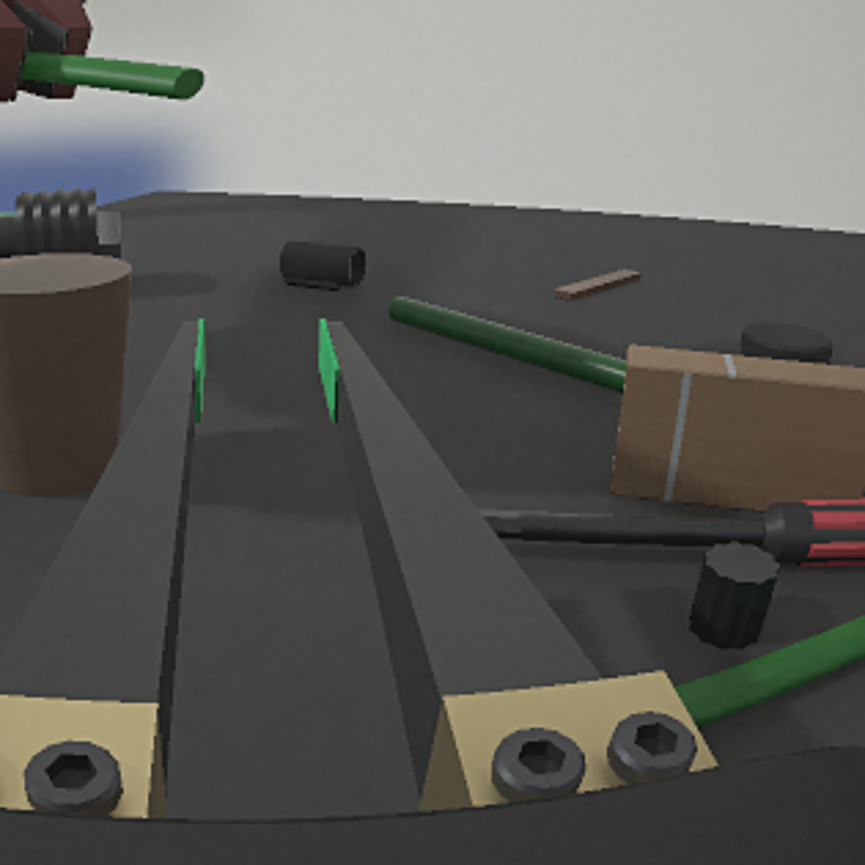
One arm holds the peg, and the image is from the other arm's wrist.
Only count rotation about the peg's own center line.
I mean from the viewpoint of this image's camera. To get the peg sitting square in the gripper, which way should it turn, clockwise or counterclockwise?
Clockwise
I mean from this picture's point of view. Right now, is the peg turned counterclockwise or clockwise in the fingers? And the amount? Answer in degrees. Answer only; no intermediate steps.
17.4° counterclockwise
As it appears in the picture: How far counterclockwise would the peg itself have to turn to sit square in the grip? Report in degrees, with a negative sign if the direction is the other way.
-17.4
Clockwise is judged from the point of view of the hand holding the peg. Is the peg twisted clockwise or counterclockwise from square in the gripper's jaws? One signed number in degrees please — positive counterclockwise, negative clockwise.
-17.4
